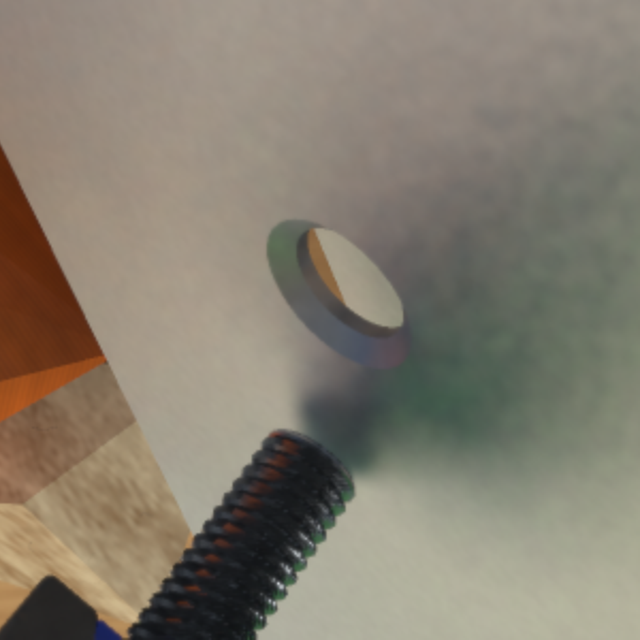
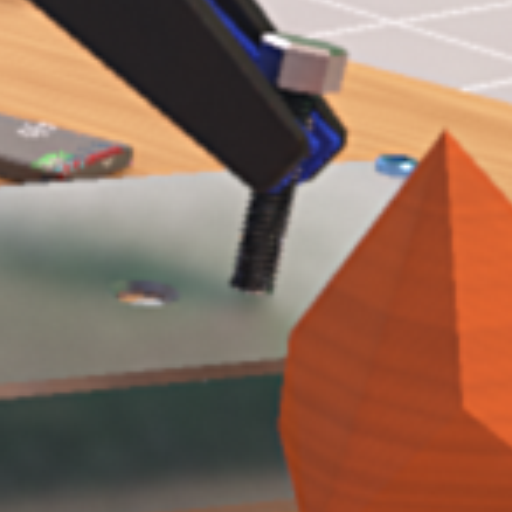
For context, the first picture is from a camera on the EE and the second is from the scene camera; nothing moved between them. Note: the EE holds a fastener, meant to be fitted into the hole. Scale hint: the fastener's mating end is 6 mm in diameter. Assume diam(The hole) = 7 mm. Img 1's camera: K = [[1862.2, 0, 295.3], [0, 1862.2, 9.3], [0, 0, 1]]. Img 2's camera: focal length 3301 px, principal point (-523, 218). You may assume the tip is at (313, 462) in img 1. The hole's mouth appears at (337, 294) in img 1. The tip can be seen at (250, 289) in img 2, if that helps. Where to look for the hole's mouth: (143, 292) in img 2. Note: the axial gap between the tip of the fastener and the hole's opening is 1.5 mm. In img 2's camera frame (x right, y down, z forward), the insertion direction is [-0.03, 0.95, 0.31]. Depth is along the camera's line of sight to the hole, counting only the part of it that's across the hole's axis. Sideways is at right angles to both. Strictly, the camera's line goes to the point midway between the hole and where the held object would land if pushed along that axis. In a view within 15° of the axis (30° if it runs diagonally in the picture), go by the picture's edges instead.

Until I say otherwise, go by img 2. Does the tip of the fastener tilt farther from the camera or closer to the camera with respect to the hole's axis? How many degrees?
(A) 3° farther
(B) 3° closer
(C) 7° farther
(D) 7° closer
D
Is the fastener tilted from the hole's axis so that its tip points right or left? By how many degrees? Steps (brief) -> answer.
Tip at (250, 289)
30 mm back along its center line: (302, 61)
If it were straight, that would be at (275, 63)
The difference has a component of 26.4 px right
At about 8.2 px/mm, that's 26.4 / 8.2 = 3.2 mm
Its tail end leans asin(3.2 / 30) = 6° that way, so its tip points left
Final answer: Left, 6°
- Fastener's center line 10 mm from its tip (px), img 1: (210, 609)
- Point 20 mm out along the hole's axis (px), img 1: (60, 564)
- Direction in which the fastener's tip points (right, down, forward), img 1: [0.55, -0.65, 0.53]
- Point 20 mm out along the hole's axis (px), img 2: (158, 143)
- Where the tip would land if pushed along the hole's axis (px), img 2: (249, 301)
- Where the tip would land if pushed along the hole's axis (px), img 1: (330, 444)
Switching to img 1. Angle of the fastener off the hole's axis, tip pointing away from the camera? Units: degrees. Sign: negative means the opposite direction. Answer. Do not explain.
-4
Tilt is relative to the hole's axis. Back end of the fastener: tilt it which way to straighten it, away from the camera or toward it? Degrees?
Toward the camera, 4°
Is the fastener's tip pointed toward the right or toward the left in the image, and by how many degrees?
Toward the left, 8°
